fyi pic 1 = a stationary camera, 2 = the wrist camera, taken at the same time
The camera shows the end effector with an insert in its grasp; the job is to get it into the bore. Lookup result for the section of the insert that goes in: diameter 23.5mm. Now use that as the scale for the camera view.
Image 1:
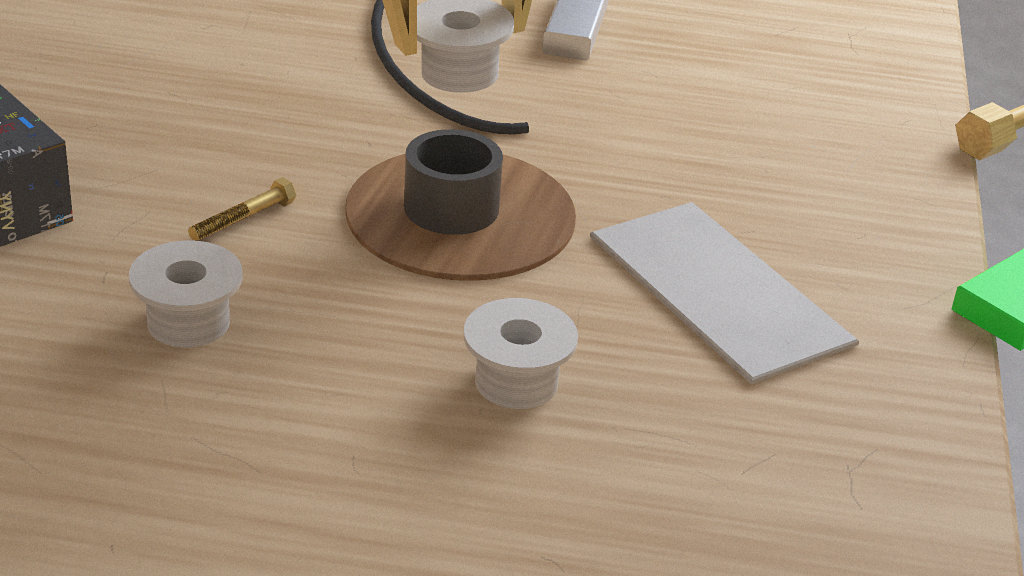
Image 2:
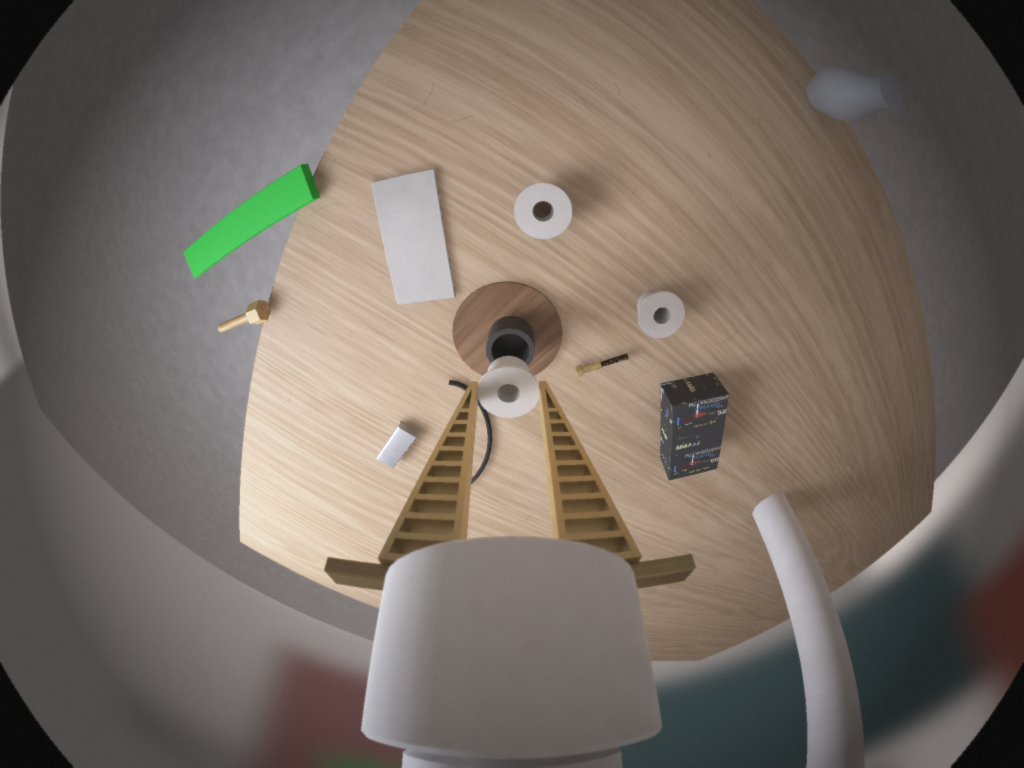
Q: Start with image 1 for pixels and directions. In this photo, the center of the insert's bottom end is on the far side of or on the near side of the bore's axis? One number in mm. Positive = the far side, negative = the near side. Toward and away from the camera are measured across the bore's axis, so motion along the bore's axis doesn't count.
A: -1

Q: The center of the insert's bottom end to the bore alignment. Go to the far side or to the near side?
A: Far side

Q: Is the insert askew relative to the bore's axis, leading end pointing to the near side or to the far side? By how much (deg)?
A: Far side, 1°

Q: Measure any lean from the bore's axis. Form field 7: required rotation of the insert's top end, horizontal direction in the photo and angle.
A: Right, 2°

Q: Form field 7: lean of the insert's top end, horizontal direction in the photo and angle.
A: Left, 2°
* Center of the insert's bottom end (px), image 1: (460, 73)
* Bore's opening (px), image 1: (454, 154)
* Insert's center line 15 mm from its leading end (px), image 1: (460, 29)
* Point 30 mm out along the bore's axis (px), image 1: (459, 70)
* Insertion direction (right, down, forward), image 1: [-0.07, 0.81, 0.59]
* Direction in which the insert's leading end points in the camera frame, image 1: [-0.03, 0.80, 0.60]
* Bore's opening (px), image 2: (510, 351)
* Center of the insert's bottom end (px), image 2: (508, 374)
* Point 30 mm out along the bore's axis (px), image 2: (508, 376)
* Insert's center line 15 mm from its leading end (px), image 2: (508, 390)
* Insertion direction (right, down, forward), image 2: [0.03, -0.55, 0.83]
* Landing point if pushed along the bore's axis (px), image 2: (510, 349)
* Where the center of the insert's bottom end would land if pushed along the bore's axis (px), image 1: (455, 156)

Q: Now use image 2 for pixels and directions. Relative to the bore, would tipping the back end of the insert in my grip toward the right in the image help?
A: No
